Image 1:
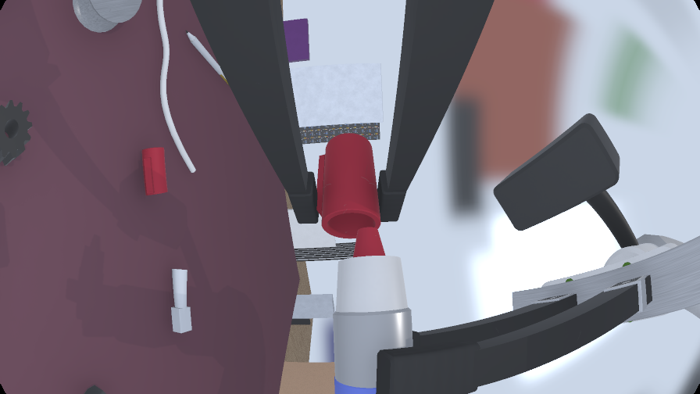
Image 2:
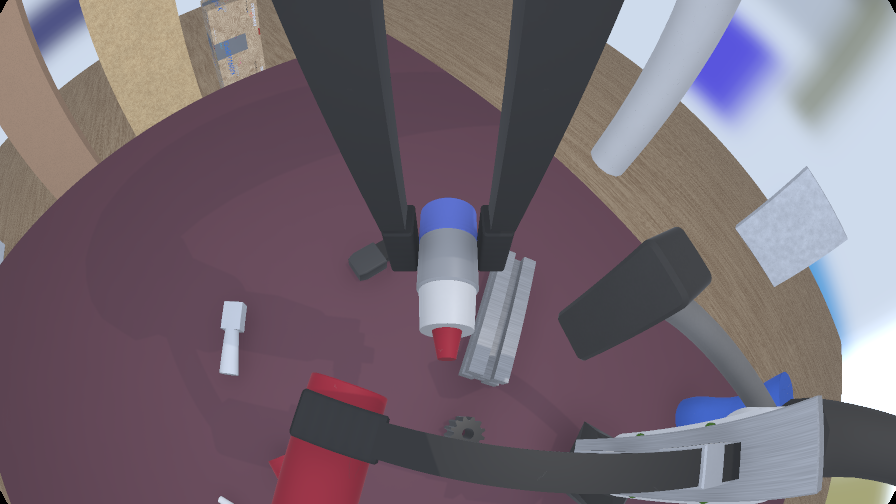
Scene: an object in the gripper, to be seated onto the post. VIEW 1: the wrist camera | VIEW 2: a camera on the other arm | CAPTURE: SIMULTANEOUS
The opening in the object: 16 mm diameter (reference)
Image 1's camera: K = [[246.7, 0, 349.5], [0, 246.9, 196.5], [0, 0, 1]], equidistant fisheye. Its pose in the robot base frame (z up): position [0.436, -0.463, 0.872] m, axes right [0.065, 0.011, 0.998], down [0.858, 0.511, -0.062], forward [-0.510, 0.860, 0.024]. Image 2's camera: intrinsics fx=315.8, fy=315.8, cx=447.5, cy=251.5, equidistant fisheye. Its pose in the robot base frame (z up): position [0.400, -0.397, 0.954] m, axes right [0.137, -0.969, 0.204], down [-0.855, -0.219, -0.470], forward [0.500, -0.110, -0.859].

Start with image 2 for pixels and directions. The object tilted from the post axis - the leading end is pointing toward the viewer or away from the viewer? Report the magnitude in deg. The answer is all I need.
away, 1°

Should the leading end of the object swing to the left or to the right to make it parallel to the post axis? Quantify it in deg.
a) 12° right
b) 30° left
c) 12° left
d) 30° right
c
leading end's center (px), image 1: [351, 225]
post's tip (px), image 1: [367, 230]
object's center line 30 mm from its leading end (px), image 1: [349, 160]
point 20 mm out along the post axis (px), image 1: [362, 156]
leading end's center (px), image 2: [349, 386]
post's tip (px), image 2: [446, 359]
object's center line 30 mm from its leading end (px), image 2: [316, 497]
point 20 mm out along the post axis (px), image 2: [445, 440]
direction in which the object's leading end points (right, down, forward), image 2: [0.22, -0.81, 0.54]
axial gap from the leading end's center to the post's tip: 8.3 mm
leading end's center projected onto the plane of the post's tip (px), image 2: [352, 354]
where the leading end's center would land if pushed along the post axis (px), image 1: [352, 250]
